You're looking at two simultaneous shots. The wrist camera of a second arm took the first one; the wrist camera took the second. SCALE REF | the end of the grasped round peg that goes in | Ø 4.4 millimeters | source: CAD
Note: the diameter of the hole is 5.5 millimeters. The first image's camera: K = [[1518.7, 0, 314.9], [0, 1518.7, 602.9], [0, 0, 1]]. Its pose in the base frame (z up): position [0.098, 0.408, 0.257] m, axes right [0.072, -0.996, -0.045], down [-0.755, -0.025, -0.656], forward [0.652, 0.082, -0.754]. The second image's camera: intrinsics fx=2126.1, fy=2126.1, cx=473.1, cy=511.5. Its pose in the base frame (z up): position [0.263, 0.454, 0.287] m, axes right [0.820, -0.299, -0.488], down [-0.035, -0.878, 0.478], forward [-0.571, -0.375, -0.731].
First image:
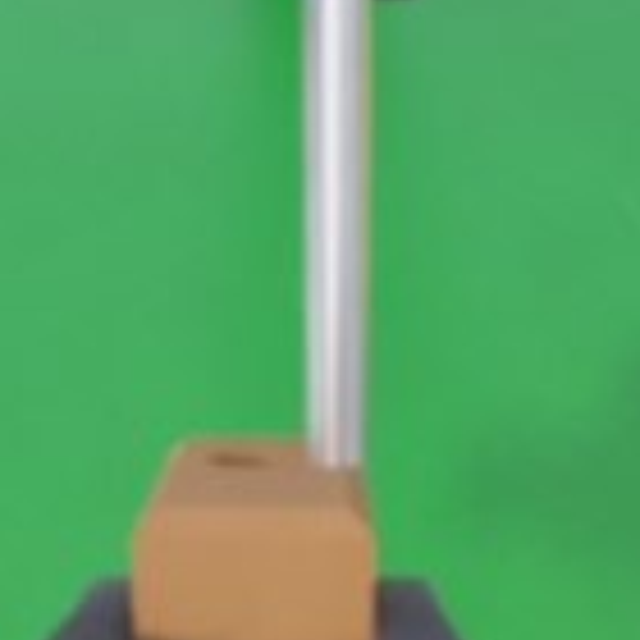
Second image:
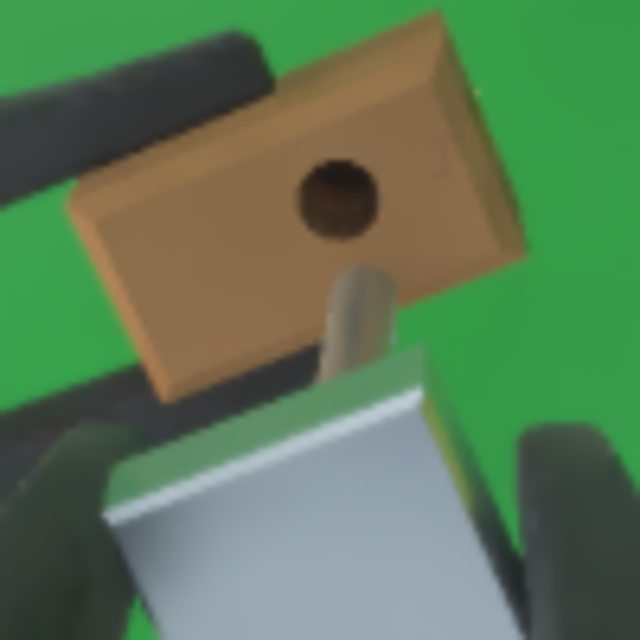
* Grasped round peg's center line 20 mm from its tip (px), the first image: [336, 171]
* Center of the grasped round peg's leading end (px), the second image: [364, 297]
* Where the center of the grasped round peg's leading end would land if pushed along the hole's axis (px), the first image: [336, 462]
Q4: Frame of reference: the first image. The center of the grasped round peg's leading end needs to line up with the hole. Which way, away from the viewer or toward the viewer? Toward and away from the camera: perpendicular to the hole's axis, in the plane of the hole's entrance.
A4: Away
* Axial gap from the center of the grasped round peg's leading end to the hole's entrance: 0.2 mm
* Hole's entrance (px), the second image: [338, 200]
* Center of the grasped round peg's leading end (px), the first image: [336, 459]
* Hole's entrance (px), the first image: [245, 459]
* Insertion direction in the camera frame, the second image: [-0.02, -0.39, 0.92]
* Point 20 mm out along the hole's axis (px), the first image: [241, 174]
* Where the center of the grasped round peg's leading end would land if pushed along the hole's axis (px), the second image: [364, 296]
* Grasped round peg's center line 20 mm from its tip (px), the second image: [353, 398]
